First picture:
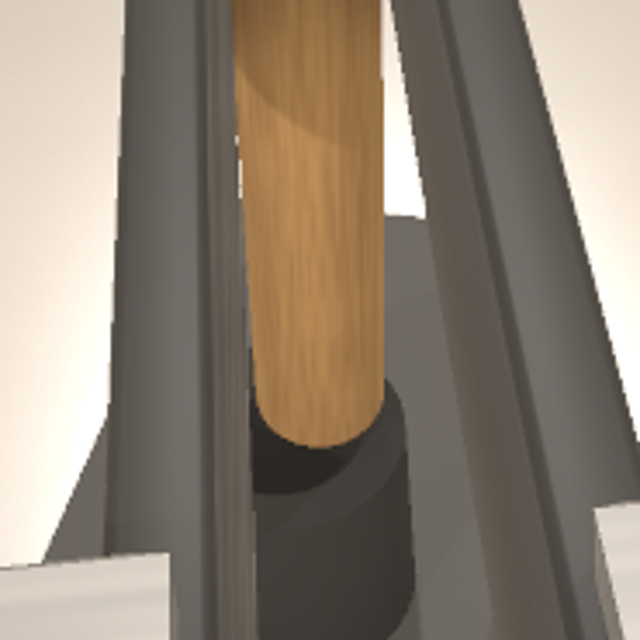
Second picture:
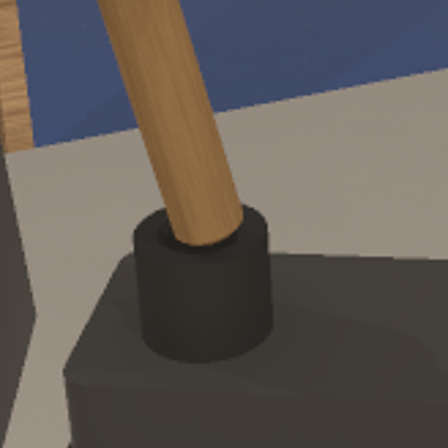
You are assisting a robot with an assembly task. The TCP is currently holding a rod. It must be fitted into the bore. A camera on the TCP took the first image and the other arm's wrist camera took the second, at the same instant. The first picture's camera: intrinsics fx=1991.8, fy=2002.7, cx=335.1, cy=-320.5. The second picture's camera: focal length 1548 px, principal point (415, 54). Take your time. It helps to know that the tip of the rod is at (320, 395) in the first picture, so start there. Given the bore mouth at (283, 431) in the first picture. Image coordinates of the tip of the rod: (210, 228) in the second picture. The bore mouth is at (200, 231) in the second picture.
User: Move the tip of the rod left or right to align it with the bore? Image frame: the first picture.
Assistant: left
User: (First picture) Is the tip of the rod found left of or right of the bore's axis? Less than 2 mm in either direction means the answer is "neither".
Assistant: right
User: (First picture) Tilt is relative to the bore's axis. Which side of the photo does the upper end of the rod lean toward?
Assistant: The right.
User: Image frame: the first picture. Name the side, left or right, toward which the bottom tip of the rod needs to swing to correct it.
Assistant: right
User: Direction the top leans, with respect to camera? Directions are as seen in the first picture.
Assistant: Toward the camera.
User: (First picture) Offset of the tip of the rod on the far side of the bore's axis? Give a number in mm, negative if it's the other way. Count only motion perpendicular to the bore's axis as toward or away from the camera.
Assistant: 1
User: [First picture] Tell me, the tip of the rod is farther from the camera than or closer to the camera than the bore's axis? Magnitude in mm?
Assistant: 1 mm farther
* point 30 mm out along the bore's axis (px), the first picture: (244, 53)
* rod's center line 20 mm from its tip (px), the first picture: (313, 197)
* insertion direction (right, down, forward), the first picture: [0.06, 0.90, 0.43]
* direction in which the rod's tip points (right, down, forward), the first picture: [0.02, 0.80, 0.60]
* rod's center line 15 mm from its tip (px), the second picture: (176, 120)
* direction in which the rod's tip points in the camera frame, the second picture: [0.20, 0.87, 0.45]
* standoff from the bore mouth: 2 mm
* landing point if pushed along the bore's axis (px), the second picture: (211, 241)
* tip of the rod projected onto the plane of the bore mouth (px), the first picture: (321, 415)
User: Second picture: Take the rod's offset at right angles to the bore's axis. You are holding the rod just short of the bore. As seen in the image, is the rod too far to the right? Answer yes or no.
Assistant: Yes
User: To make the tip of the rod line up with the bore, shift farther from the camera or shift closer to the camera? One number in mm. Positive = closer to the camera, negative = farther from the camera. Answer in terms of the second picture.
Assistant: -3
